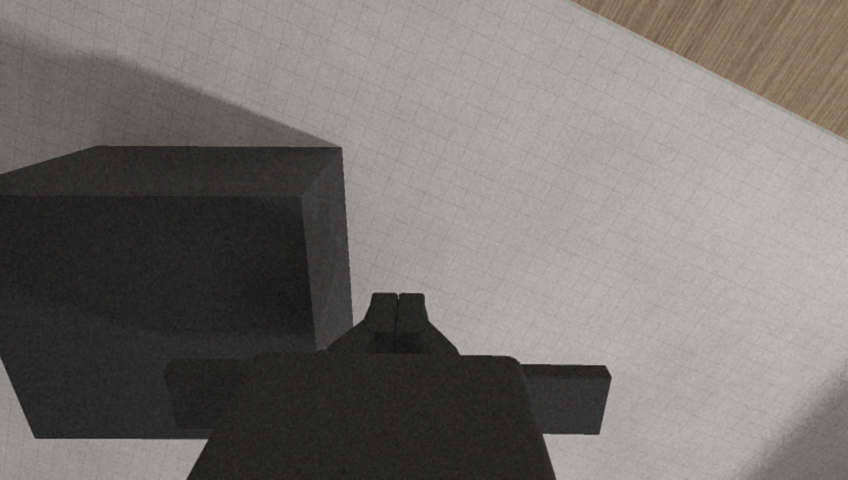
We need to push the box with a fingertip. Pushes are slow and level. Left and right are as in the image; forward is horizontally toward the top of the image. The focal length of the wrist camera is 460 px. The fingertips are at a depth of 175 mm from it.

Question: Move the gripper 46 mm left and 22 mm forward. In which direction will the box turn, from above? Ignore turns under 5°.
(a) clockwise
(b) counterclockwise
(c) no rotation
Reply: b

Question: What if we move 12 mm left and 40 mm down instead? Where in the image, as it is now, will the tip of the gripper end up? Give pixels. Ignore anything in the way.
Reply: (377, 261)

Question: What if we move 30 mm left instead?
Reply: (320, 306)

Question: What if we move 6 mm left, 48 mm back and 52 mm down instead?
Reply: (394, 334)

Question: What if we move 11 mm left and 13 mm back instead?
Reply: (371, 335)
